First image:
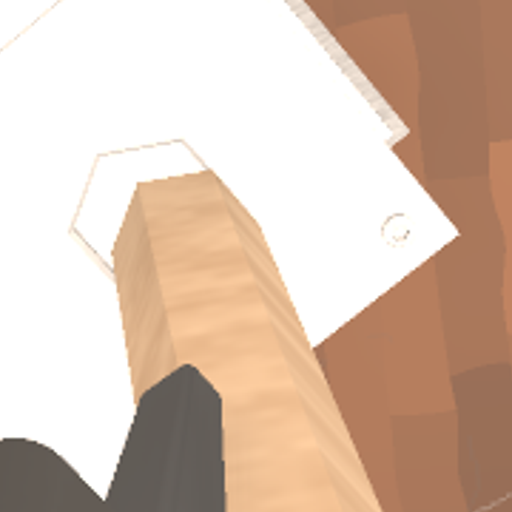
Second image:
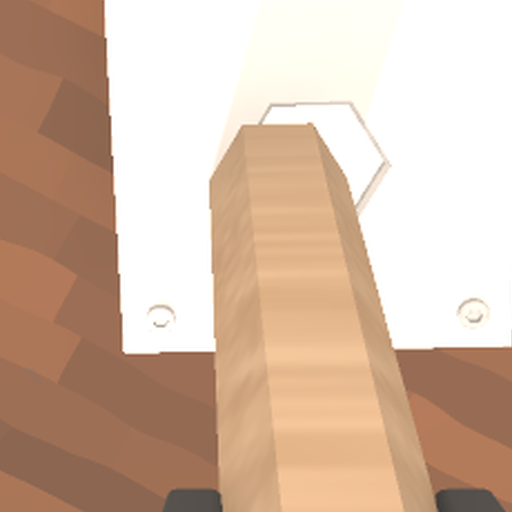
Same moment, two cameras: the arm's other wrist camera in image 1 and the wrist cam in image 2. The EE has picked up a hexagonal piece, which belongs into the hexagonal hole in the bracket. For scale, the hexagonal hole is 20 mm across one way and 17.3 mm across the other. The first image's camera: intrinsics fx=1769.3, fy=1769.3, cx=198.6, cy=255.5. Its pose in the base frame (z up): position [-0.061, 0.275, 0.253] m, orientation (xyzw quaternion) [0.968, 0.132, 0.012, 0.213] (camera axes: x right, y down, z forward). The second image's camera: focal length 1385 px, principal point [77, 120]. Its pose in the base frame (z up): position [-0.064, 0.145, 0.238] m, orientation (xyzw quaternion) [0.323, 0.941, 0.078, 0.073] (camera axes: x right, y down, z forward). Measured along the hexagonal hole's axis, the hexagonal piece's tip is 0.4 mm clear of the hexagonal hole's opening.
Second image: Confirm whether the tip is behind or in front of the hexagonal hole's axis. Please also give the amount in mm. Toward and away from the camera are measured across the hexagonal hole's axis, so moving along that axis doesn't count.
behind, 0.7 mm
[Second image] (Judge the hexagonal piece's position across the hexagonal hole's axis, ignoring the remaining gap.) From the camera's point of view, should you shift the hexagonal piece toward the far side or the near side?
The near side
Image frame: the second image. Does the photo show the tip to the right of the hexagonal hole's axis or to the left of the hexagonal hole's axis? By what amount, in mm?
left, 4.7 mm
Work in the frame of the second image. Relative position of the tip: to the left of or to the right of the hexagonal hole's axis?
left
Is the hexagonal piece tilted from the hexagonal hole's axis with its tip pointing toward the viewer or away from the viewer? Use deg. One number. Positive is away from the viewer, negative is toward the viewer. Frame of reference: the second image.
-2
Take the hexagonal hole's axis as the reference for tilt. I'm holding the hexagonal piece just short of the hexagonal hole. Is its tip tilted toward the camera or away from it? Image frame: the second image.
Toward the camera.
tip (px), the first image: [185, 237]
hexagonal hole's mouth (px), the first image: [153, 217]
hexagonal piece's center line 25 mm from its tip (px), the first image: [205, 306]
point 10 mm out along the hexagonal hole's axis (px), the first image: [157, 244]
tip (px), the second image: [277, 179]
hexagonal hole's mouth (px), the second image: [311, 167]
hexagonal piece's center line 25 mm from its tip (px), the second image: [290, 261]
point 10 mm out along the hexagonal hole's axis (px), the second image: [317, 195]
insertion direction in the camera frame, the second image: [0.08, -0.33, 0.94]
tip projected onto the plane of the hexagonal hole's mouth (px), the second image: [277, 178]
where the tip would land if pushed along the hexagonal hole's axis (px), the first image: [185, 236]
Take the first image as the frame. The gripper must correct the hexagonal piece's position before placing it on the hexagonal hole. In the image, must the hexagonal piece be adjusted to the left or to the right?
To the left
